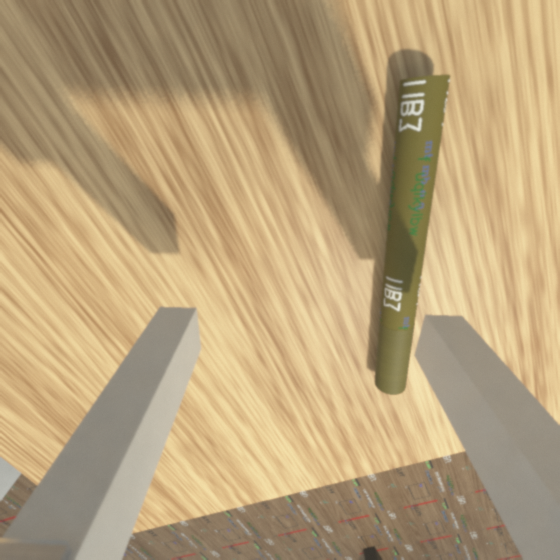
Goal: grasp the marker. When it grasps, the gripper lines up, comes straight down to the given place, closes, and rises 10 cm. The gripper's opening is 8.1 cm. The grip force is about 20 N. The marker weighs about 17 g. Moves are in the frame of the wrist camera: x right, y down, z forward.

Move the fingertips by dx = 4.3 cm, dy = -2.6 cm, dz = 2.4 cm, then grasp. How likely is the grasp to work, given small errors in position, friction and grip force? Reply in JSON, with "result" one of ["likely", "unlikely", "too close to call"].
{"result": "likely"}
